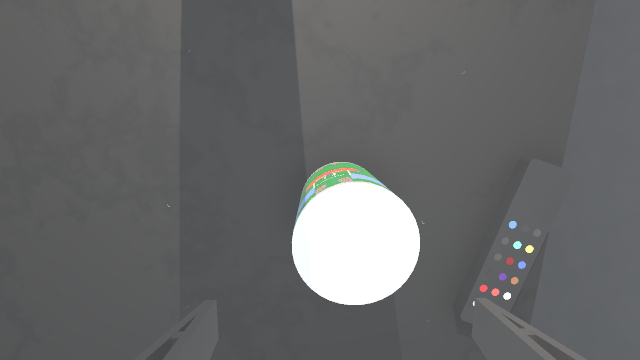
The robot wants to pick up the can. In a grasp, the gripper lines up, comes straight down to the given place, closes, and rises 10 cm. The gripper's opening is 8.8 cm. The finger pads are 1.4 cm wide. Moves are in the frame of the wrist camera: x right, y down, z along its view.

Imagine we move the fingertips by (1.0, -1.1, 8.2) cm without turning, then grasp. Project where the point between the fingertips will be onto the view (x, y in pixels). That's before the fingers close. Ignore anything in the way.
(351, 239)

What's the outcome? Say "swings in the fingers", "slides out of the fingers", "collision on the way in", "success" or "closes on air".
success

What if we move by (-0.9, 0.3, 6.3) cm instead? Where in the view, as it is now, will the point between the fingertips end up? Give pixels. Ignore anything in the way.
(320, 273)

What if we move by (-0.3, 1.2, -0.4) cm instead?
(337, 359)
